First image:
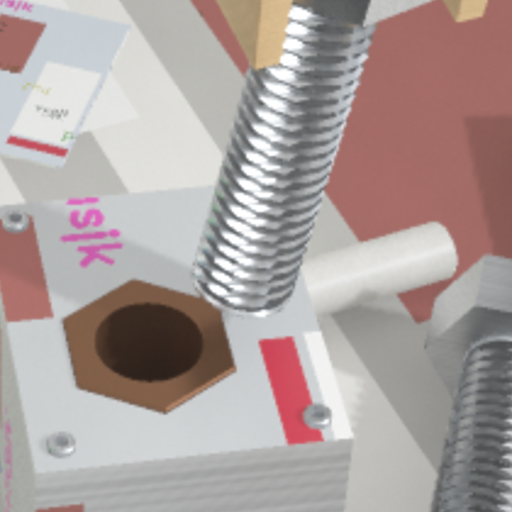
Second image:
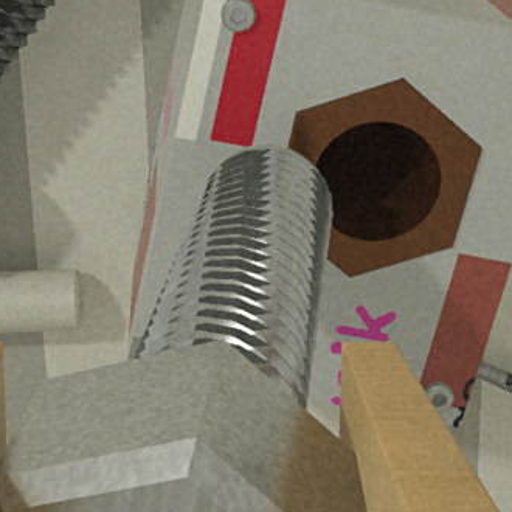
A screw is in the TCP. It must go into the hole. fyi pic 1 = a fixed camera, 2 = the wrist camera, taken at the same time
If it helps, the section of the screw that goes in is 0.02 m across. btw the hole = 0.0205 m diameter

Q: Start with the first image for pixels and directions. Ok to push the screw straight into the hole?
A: Not yet. Swing the screw's rear end 9 degrees left and 5 degrees towards the camera, pivoting on its tip. Move the screw 16 mm left and 7 mm towards the camera. Then slide it straight in.
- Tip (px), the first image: (240,285)
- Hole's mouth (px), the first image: (148,341)
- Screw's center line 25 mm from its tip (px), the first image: (271,183)
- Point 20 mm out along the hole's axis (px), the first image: (153,266)
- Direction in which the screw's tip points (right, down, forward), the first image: [-0.21, 0.78, 0.59]
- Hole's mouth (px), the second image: (376,182)
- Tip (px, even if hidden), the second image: (268,202)
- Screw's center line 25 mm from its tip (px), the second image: (248,273)
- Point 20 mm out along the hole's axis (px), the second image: (399,232)
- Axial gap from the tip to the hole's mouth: 9 mm
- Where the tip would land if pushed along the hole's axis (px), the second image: (263,180)
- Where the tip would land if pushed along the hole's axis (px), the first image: (238,320)

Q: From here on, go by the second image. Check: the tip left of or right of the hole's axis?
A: Left

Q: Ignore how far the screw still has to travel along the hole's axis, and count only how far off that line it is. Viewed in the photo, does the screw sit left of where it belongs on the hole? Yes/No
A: Yes
